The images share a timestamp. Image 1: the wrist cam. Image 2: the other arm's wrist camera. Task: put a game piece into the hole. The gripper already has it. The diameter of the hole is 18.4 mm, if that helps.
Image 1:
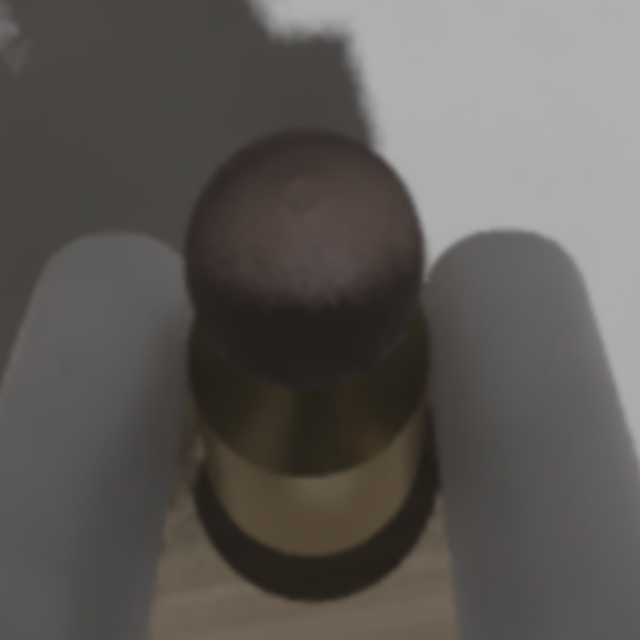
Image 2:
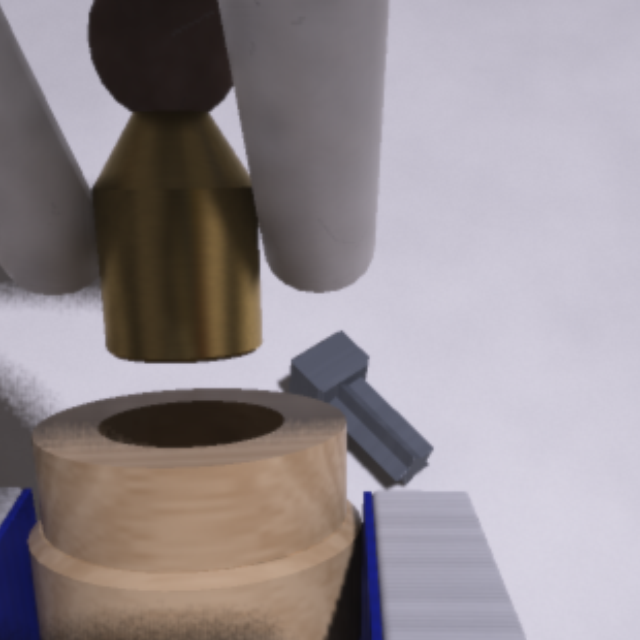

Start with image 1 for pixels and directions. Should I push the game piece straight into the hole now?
Yes. It's lined up and straight, so push it straight in.
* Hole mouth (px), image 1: (315, 455)
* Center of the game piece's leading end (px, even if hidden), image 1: (312, 433)
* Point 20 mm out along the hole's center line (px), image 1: (310, 342)
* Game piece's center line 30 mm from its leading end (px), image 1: (303, 226)
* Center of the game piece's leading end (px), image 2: (185, 349)
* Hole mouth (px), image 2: (192, 422)
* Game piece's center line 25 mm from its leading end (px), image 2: (167, 64)
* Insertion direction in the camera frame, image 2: [0.01, 0.95, 0.33]
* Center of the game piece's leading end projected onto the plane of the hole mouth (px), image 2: (190, 424)
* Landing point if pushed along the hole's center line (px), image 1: (314, 471)
